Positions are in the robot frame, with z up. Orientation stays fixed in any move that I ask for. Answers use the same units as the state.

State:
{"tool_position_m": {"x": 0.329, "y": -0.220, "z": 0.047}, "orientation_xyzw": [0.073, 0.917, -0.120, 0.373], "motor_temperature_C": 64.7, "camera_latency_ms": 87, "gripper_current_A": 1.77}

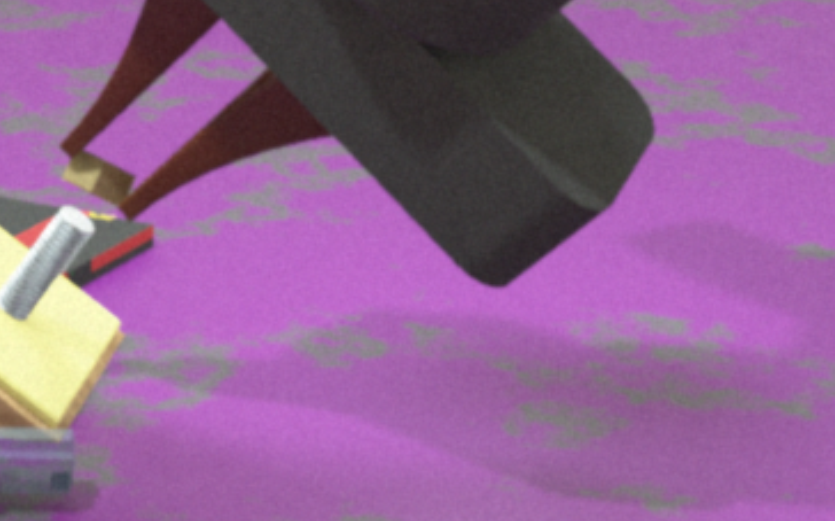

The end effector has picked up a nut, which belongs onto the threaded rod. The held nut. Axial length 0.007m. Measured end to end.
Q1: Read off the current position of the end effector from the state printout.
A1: {"x": 0.329, "y": -0.220, "z": 0.047}

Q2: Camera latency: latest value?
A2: 87 ms
